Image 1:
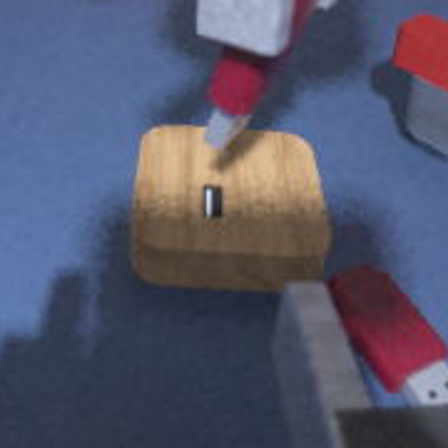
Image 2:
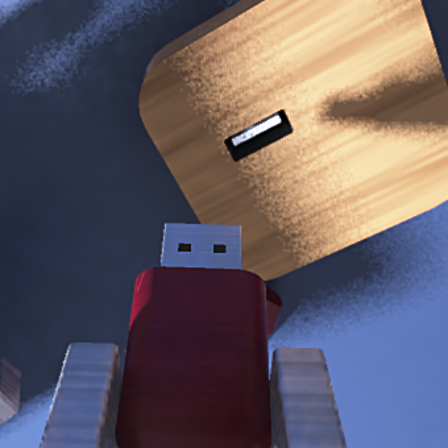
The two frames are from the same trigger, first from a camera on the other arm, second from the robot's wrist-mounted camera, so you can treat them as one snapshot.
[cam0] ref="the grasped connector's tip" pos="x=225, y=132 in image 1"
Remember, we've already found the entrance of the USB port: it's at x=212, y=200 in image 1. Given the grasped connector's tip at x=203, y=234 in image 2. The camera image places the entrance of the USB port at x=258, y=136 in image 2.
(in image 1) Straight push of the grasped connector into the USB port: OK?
No. Tilt the grasped connector's tail end 13.1 degrees left and 7.7 degrees farther from the camera, pivoting on its tip. Twist it 29.4 degrees counterclockwise, as seen from its tail end. Shift the grasped connector 1.2 mm left and 11.9 mm farther from the camera. Then guide it straight in.
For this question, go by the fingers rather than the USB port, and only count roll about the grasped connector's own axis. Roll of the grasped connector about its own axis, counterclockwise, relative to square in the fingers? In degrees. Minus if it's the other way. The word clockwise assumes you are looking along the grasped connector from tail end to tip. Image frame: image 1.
0.2
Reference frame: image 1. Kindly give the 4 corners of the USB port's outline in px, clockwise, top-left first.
x=203, y=184, x=222, y=185, x=223, y=217, x=202, y=216
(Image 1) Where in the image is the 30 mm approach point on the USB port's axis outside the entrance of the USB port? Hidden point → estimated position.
x=222, y=99
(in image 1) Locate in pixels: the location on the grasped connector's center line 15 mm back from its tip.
x=248, y=77
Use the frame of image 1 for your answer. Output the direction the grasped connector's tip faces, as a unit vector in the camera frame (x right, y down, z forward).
[-0.17, 0.52, 0.84]
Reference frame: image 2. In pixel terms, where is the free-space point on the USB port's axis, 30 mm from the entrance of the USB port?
x=271, y=200
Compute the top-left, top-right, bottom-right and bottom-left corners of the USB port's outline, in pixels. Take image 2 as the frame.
x=222, y=140, x=283, y=108, x=294, y=132, x=234, y=162
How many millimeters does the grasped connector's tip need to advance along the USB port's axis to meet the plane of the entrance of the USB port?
29.4 mm
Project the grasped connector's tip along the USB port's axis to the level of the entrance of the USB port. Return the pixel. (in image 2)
x=203, y=166
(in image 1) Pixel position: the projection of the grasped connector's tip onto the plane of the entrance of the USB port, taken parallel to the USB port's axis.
x=214, y=233
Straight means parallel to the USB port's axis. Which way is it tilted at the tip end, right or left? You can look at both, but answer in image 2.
right
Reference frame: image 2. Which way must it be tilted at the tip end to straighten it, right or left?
left
